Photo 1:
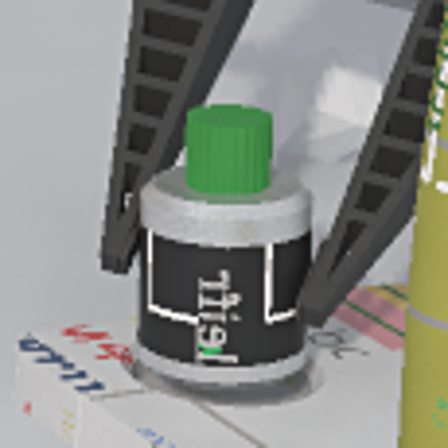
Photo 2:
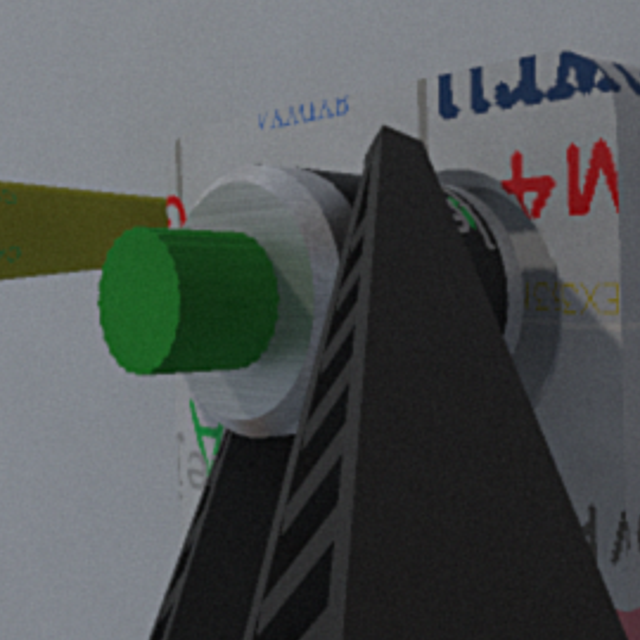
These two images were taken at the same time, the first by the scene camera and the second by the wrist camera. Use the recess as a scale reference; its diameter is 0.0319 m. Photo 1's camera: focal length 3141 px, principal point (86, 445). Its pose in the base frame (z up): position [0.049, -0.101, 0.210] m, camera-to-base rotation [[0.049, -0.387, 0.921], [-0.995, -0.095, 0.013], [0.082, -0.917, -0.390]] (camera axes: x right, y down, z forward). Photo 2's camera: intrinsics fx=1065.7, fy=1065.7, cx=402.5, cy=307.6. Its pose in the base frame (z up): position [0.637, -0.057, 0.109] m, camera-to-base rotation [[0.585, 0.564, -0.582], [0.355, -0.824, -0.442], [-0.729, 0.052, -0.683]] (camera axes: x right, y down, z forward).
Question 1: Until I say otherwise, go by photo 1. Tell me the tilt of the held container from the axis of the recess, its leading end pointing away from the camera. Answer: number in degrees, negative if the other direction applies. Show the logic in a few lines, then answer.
Leading end at (221, 364)
30 mm back along its center line: (226, 201)
If it were straight, that would be at (238, 203)
The difference has a component of 1.1 px further from the camera
At about 1.83 px/mm, that's 1.1 / 1.83 = 0.6 mm
Its back end leans asin(0.6 / 30) = 1° that way, so its leading end points nearer to the camera
=> -1

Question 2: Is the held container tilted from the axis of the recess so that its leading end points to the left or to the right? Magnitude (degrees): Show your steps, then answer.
Leading end at (221, 364)
30 mm back along its center line: (226, 201)
If it were straight, that would be at (238, 203)
The difference has a component of 11.9 px to the left
At about 5.87 px/mm, that's 11.9 / 5.87 = 2.0 mm
Its back end leans asin(2.0 / 30) = 4° that way, so its leading end points to the right
=> 4° right

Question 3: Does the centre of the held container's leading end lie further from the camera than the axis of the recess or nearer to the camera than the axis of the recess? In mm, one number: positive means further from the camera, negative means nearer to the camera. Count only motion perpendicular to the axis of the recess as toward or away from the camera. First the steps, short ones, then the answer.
Photo 1: leading end at (221, 364), recess at (222, 367)
Photo 2: leading end at (441, 299), recess at (453, 308)
Let g be the gap along the axis, d the offset away from photo 1's camera, and s the offset to the right in photo 1
s ≈ -0.3 mm
In photo 1 it looks 0.4 mm out along the axis: 0.93 g + 0.36 d = 0.4
In photo 2 it looks 1.4 mm out along the axis: 0.7 g - 0.56 d + 0.45 s = 1.4
Solving: g = 1.0 mm, d = -1.5 mm
=> -1.5
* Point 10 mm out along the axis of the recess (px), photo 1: (228, 314)
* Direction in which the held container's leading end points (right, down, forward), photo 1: [-0.02, 0.93, 0.37]
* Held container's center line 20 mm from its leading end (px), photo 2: (326, 300)
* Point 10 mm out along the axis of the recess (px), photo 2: (396, 312)
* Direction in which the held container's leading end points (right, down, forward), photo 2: [0.69, -0.01, 0.72]
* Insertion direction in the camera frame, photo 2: [0.73, -0.05, 0.68]
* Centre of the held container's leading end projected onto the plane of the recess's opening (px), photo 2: (447, 299)
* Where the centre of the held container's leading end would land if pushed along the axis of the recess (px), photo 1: (220, 370)
